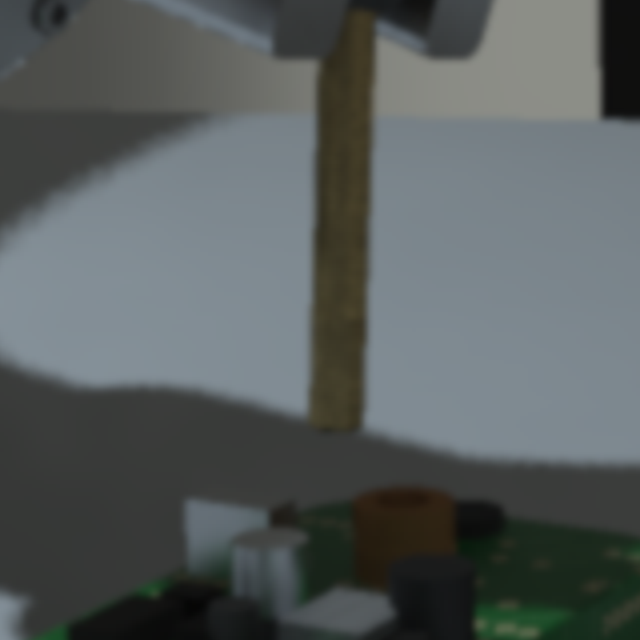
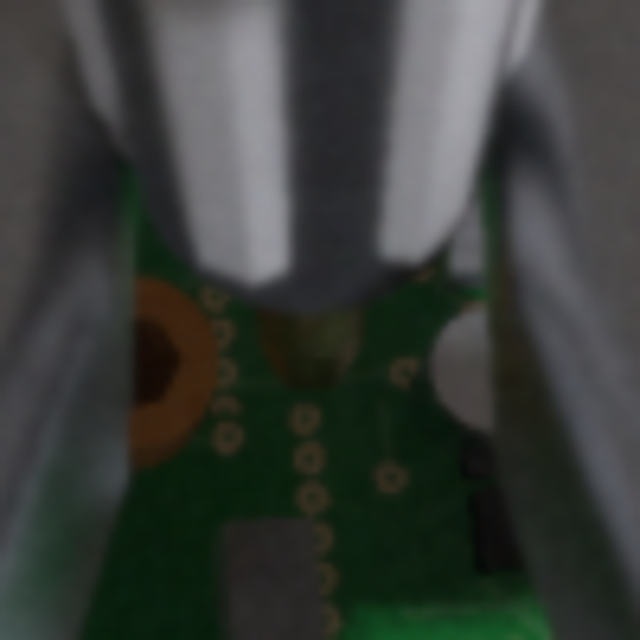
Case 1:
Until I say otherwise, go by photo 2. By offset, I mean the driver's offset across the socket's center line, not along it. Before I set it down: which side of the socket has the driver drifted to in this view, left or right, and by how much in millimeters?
Right, 8.6 millimeters
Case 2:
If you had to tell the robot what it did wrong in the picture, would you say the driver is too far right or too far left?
I'd say it's too far right.
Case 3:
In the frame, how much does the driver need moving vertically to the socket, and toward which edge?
0.9 mm, toward the top edge
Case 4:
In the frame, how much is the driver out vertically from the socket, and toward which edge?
0.9 mm, toward the bottom edge
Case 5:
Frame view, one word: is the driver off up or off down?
down
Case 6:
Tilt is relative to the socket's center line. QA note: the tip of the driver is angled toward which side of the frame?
Right
